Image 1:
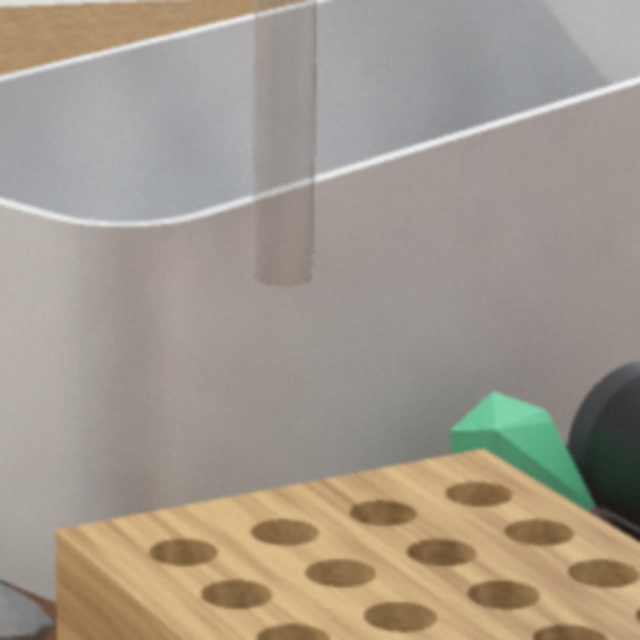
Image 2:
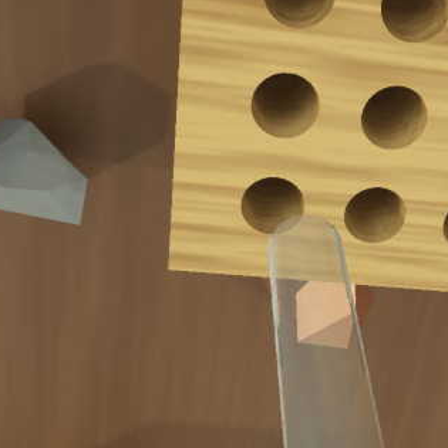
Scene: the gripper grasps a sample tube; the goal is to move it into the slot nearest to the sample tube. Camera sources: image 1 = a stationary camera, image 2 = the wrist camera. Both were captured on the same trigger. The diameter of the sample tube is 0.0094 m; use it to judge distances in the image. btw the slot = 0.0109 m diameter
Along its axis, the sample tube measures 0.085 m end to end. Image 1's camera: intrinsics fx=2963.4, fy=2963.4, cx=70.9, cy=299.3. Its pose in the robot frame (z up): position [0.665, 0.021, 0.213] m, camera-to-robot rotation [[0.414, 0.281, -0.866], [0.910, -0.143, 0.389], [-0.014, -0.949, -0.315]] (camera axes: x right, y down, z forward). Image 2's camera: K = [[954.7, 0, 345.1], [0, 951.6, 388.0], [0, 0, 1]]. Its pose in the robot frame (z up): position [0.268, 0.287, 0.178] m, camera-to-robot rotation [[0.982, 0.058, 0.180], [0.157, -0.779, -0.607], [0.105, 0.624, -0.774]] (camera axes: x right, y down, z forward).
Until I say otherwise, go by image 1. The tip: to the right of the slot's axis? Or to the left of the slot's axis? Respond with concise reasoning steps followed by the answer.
Tip at (283, 278), slot at (284, 532)
Gap along the axis ≈ 42.4 mm
Pushed straight in, it lands at (280, 533)
Its miss has a component of 3.9 px to the left
Scale that way ≈ 6.35 px/mm
Offset = 3.9 / 6.35 = 0.6 mm
Answer: left
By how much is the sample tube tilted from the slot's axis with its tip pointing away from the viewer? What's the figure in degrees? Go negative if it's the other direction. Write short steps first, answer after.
If it were straight, the sample tube would be seen about 72° from end-on
It's seen about 72° from end-on
Its back end leans 72 - 72 = 0°
Answer: 0
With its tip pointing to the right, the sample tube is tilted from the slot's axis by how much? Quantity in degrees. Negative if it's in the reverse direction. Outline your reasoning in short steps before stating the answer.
Tip at (283, 278)
30 mm back along its center line: (284, 88)
If it were straight, that would be at (284, 88)
The difference has a component of 0.1 px to the right
At about 6.67 px/mm, that's 0.1 / 6.67 = 0.0 mm
Its back end leans asin(0.0 / 30) = 0° that way
Answer: 0
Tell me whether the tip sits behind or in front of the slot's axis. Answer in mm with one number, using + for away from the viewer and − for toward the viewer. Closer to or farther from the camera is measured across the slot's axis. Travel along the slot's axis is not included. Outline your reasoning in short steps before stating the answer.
Image 1: tip at (283, 278), slot at (284, 532)
Image 2: tip at (304, 244), slot at (285, 106)
Let g be the gap along the axis, d the offset away from image 1's camera, and s the offset to the right in image 1
s ≈ -0.6 mm
In image 1 it looks 38.9 mm out along the axis: 0.92 g + 0.39 d = 38.9
In image 2 it looks 16.9 mm out along the axis: 0.38 g - 0.63 d - 0.67 s = 16.9
Solving: g = 42.5 mm, d = -0.5 mm
Answer: -0.5
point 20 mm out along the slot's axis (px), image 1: (285, 413)
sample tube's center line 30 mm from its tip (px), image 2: (326, 394)
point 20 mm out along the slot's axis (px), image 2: (293, 161)
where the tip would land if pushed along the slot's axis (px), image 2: (285, 110)
